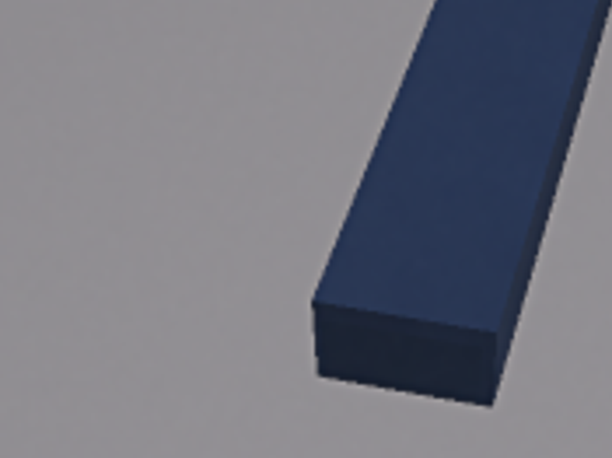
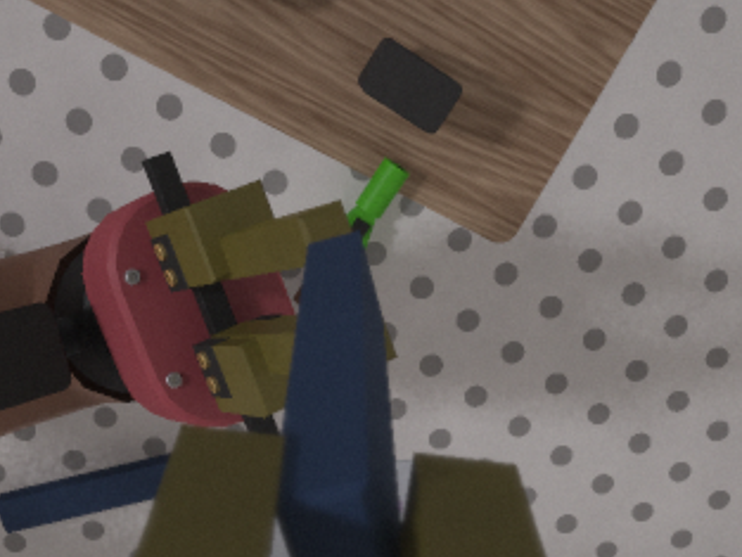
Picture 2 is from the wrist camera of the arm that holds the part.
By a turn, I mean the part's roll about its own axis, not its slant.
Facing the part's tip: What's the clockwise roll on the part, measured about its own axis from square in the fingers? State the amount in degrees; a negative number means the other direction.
+22
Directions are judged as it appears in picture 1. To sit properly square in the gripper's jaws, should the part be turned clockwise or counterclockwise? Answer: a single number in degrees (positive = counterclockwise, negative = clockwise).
+22
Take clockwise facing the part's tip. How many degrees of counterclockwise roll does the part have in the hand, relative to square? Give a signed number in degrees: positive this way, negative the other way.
-22
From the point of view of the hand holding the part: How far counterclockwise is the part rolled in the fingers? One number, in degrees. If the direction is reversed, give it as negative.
+22
